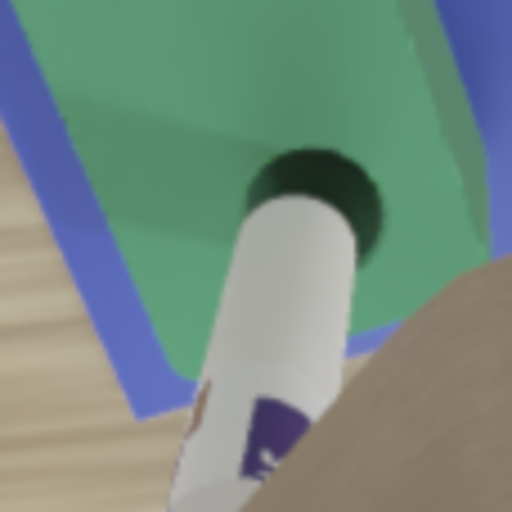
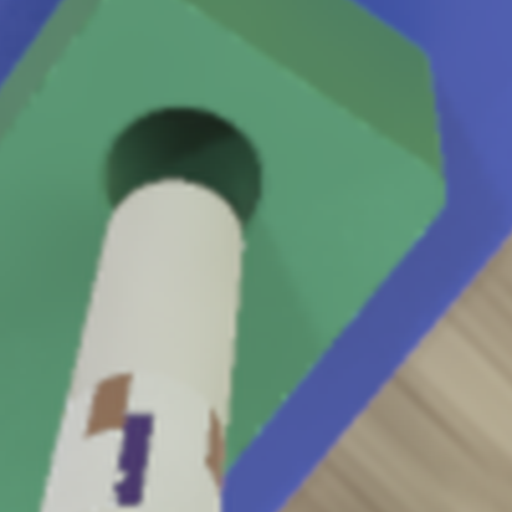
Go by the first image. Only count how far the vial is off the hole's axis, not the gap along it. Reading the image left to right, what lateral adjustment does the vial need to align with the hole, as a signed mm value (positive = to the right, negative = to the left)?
+1.2 mm
